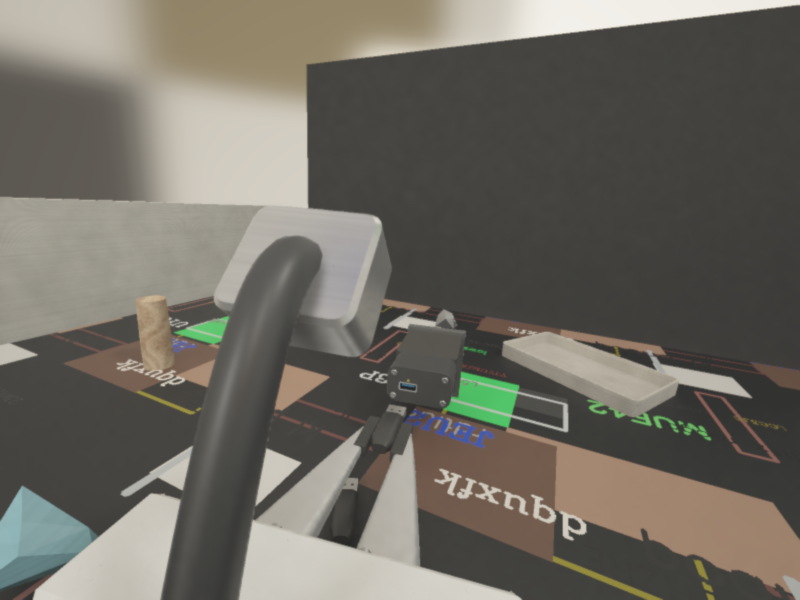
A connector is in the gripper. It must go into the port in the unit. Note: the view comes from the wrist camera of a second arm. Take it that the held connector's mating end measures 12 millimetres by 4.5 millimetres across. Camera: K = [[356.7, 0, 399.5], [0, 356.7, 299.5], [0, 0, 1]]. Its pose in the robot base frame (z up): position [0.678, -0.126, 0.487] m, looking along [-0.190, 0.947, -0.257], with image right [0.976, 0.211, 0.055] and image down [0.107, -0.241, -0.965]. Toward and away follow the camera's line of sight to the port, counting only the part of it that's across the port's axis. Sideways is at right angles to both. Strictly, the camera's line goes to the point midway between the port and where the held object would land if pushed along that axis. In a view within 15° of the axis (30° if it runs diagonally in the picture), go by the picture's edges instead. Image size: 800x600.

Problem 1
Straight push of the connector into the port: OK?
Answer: Yes. It's lined up and straight, so push it straight in.
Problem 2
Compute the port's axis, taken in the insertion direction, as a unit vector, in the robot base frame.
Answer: [0.03, 1.00, 0.00]
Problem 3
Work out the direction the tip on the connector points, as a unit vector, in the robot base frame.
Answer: [0.03, 1.00, 0.00]
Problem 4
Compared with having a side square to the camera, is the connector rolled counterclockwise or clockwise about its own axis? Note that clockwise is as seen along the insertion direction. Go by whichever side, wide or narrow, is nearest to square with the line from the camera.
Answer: counterclockwise
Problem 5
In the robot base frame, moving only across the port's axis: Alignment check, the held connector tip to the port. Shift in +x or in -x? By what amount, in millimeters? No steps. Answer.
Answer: 0.0 mm
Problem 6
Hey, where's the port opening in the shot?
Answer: (407, 387)
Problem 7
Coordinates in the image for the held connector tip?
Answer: (397, 408)
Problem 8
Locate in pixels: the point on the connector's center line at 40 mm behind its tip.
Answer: (380, 445)
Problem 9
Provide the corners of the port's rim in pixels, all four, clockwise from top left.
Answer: (400, 382), (416, 385), (415, 391), (399, 388)
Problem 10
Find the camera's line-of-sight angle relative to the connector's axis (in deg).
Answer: 33.8 degrees
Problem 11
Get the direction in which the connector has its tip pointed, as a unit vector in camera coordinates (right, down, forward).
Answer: [0.24, -0.24, 0.94]
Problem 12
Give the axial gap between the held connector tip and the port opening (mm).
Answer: 31.5 mm
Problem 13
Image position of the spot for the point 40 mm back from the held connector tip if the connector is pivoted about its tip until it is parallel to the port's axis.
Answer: (380, 445)
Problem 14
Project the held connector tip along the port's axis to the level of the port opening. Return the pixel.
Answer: (407, 387)
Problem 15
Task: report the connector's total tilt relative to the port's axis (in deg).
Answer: 0.1 degrees
